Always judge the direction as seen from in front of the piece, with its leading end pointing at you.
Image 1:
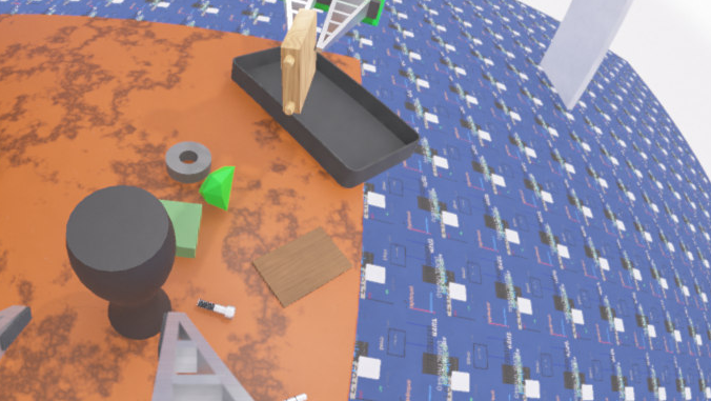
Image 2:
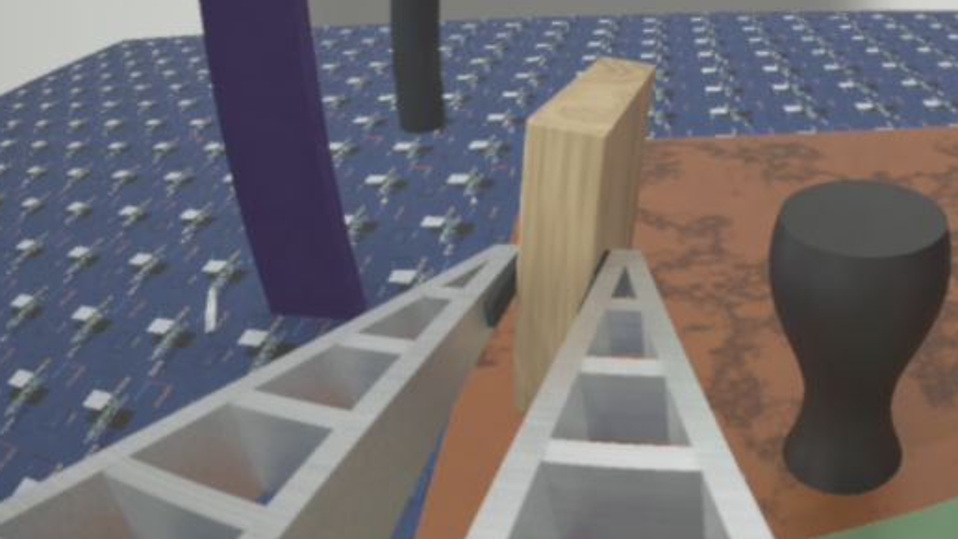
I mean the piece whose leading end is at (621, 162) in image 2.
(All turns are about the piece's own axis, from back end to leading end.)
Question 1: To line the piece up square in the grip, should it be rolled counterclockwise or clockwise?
clockwise
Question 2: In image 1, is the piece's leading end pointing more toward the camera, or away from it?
toward
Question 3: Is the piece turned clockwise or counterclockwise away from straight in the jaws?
counterclockwise
